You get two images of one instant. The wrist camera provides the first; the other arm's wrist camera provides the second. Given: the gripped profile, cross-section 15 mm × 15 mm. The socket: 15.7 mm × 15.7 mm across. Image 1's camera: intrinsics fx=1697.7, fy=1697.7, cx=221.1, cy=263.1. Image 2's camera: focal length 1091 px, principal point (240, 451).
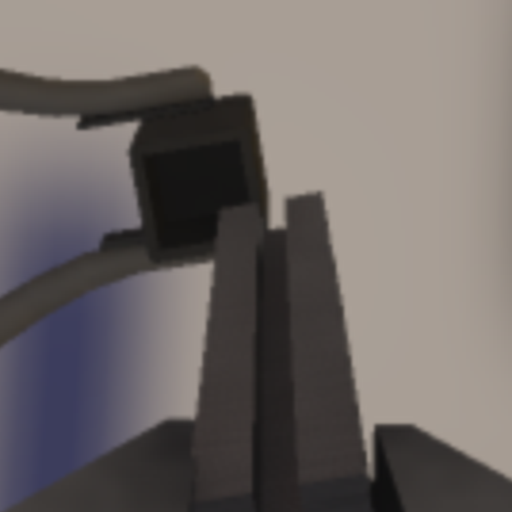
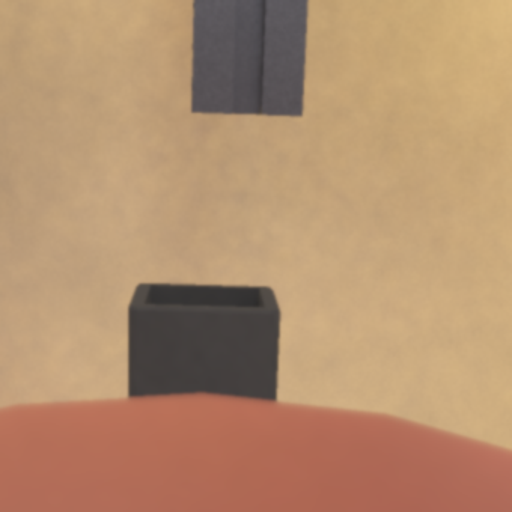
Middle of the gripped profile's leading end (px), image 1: (280, 249)
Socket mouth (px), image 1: (199, 195)
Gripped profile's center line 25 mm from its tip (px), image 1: (282, 296)
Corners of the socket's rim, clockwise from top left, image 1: (141, 155), (239, 139), (255, 234), (159, 250)
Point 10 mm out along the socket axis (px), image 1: (196, 209)
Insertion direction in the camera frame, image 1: [0.03, -0.25, 0.97]
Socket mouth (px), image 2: (204, 295)
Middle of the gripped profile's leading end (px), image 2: (244, 114)
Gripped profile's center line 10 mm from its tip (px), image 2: (246, 38)
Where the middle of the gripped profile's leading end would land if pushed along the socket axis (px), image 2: (238, 282)
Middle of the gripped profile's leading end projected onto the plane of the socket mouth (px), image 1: (279, 213)
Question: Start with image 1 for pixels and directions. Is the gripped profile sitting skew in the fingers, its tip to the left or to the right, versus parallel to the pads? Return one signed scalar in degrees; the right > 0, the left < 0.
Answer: 0
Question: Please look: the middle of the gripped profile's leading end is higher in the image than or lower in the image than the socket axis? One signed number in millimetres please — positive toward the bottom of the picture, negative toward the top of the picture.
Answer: +2.8
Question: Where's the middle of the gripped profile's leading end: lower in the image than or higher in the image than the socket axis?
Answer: Lower
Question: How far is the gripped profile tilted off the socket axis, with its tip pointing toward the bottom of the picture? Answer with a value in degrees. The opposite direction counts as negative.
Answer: 0
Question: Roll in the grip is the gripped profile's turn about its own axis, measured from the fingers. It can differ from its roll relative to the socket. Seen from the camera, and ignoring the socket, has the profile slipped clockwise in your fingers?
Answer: No
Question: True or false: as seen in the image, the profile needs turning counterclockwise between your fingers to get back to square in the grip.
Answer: False
